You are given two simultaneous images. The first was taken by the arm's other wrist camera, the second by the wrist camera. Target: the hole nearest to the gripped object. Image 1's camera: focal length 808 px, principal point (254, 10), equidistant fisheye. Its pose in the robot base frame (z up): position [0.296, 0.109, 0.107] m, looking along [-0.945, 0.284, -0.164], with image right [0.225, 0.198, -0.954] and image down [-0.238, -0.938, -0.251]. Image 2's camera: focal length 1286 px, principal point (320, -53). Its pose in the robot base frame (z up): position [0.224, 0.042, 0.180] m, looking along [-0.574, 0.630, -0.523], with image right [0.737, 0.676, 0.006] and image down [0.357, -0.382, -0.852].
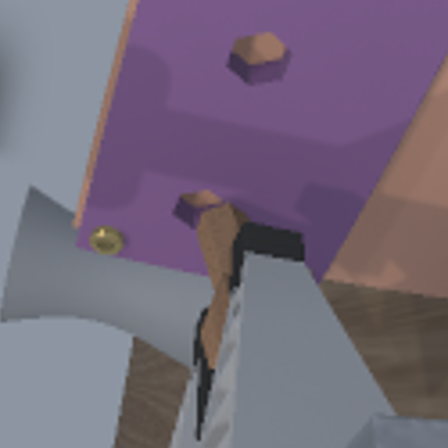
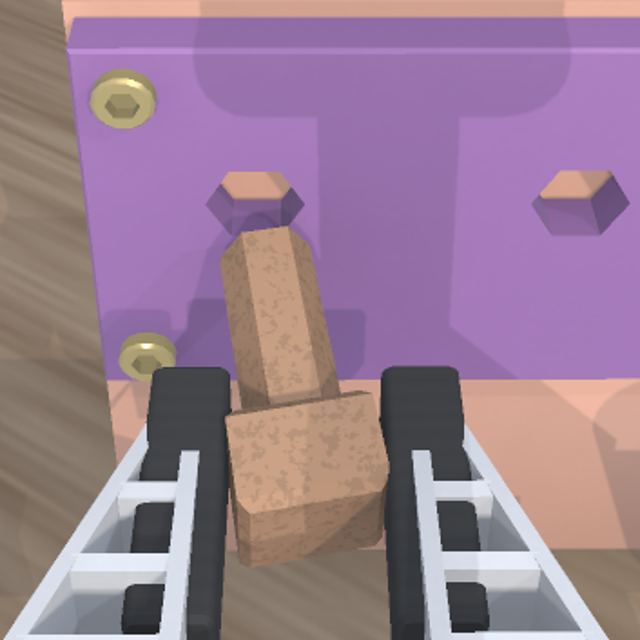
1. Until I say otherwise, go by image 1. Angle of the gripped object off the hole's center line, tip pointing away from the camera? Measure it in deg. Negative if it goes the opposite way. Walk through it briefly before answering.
Tip at (221, 223)
10 mm back along its center line: (234, 260)
If it were straight, that would be at (220, 266)
The difference has a component of 4.6 px toward the camera
At about 3.77 px/mm, that's 4.6 / 3.77 = 1.2 mm
Its back end leans asin(1.2 / 10) = 7° that way, so its tip points away from the camera
So: 7

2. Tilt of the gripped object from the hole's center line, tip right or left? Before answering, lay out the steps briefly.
Tip at (221, 223)
10 mm back along its center line: (234, 260)
If it were straight, that would be at (220, 266)
The difference has a component of 13.8 px right
At about 5.89 px/mm, that's 13.8 / 5.89 = 2.3 mm
Its back end leans asin(2.3 / 10) = 13° that way, so its tip points left
So: left
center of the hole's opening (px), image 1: (200, 210)
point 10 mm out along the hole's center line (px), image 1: (198, 250)
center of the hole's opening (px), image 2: (255, 204)
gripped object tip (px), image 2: (264, 252)
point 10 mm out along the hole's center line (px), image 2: (251, 272)
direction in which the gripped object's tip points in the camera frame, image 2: [-0.18, -0.67, 0.72]
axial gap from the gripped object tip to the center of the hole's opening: 3.4 mm
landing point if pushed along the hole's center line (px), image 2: (265, 230)
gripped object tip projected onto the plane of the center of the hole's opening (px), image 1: (222, 210)
